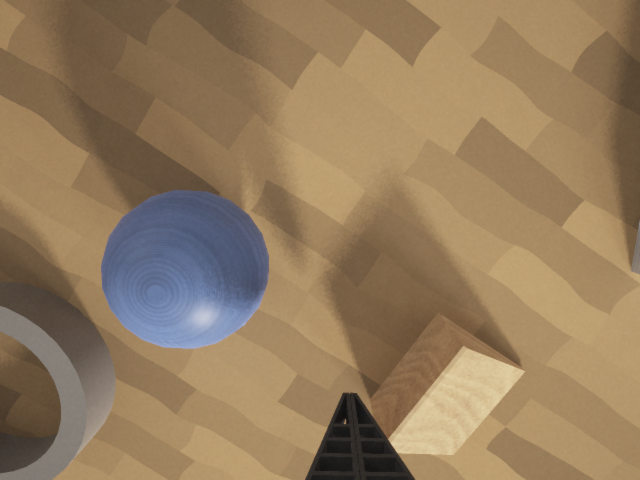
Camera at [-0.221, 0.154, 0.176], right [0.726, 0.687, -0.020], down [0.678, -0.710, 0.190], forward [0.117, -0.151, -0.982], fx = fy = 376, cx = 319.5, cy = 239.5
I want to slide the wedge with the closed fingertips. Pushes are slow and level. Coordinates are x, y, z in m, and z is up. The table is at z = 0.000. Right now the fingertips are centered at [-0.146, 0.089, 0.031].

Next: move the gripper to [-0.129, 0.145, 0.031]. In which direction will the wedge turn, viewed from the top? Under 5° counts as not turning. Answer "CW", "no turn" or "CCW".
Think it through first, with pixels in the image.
The push goes from [349, 404] to [474, 341].
In the image, it goes mostly right.
The center of mass is at [440, 390]. Projected to the push's height, it's at [453, 416].
The push's line passes above the center of mass.
Pushing right, above the center of mass, turns it clockwise.
Answer: CW

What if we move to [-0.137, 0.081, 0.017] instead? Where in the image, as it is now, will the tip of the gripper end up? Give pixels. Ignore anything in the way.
[349, 408]

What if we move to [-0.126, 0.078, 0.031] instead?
[364, 448]
